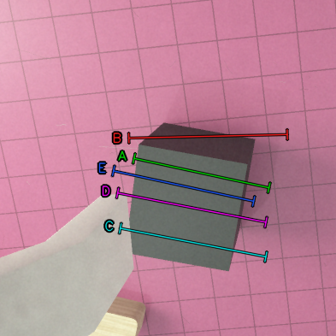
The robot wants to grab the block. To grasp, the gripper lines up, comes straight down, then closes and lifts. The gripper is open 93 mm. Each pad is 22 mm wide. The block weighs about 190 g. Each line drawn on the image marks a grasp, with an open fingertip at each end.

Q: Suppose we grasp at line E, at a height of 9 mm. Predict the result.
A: It's held firmly, and lifts cleanly.
